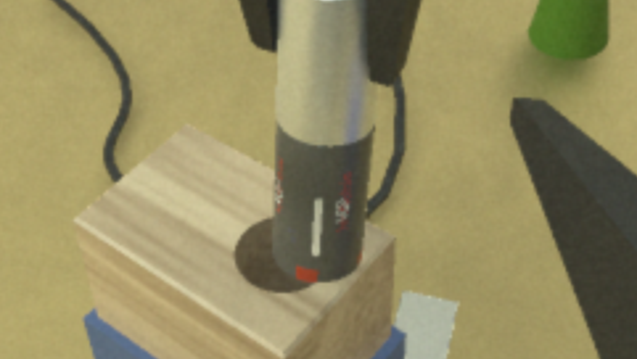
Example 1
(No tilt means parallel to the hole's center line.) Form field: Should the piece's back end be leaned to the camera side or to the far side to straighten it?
The back end should be leaned 7° to the camera side.
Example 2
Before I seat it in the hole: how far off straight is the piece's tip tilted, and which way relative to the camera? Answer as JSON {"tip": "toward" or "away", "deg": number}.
{"tip": "toward", "deg": 7}
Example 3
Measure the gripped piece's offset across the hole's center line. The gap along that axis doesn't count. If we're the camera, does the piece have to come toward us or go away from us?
away from us
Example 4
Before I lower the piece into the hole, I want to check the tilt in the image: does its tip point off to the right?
No
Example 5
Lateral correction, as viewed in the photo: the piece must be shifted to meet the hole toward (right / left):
Left
